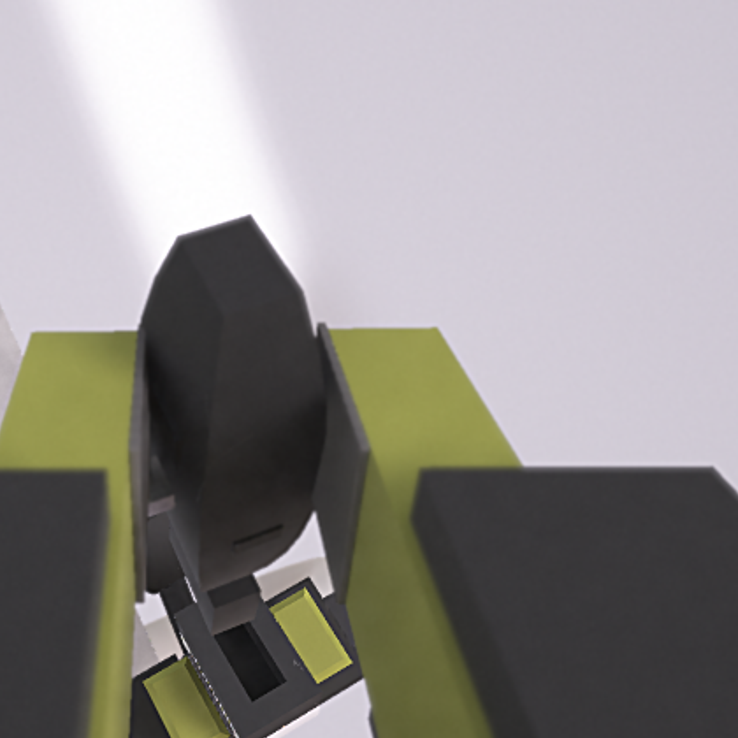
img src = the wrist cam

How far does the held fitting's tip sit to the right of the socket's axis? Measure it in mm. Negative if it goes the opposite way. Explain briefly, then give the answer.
Tip at (210, 579), socket at (245, 651)
Gap along the axis ≈ 46.1 mm
Pushed straight in, it lands at (224, 648)
Its miss has a component of 20.4 px left
Scale that way ≈ 4.12 px/mm
Offset = 20.4 / 4.12 = 5.0 mm
So: -5.0
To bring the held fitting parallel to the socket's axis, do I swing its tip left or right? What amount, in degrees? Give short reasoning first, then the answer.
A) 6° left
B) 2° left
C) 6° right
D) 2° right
Tip at (210, 579)
50 mm back along its center line: (221, 448)
If it were straight, that would be at (185, 451)
The difference has a component of 36.4 px right
At about 7.01 px/mm, that's 36.4 / 7.01 = 5.2 mm
Its back end leans asin(5.2 / 50) = 6° that way, so its tip points left
So: C
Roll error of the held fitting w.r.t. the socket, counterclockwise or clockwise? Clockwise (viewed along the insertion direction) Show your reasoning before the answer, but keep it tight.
Across its tip, its midline runs from (190, 587) to (230, 571)
Matched to the socket, that would run from (191, 589) to (229, 569)
So it's rolled about 7° clockwise
So: clockwise
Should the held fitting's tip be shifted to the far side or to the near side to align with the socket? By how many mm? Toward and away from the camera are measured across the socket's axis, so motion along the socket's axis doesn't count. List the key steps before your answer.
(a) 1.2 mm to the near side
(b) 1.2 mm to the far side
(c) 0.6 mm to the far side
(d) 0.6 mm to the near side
Tip at (210, 579), socket at (245, 651)
Gap along the axis ≈ 46.1 mm
Pushed straight in, it lands at (224, 648)
Its miss has a component of 5.2 px to the far side
Scale that way ≈ 4.17 px/mm
Offset = 5.2 / 4.17 = 1.2 mm
So: a
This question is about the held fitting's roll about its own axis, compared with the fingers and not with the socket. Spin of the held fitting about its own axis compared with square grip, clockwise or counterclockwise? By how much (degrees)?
counterclockwise, 22°
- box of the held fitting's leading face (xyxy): [171, 528, 252, 634]
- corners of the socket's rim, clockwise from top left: (205, 622), (238, 603), (287, 681), (252, 702)
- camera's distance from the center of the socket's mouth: 20.0 cm
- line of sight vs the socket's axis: 16°
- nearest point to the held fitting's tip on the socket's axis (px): (236, 581)
